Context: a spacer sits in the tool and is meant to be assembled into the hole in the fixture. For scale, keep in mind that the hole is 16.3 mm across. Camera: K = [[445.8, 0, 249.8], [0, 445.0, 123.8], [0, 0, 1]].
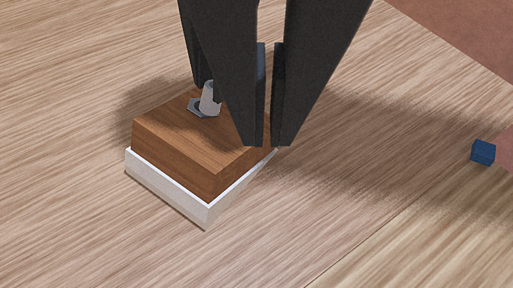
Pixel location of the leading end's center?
(209, 109)
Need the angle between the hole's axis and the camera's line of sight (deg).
55
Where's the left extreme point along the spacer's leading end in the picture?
(198, 106)
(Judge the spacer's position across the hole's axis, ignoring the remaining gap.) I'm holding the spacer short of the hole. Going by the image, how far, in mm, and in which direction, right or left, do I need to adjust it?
3.9 mm, left
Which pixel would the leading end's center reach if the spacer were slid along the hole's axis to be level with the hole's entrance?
(207, 114)
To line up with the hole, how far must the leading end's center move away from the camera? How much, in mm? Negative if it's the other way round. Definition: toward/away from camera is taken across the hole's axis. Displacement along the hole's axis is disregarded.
+9.5
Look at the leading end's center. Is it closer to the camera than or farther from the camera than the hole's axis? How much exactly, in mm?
9.5 mm closer
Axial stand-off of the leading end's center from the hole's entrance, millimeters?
5.0 mm
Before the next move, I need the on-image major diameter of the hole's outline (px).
21
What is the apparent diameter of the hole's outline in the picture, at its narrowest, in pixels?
12
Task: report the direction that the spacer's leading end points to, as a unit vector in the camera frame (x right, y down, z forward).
[-0.26, 0.76, 0.60]
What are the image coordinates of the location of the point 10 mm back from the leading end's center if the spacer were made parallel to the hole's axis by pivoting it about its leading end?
(211, 98)
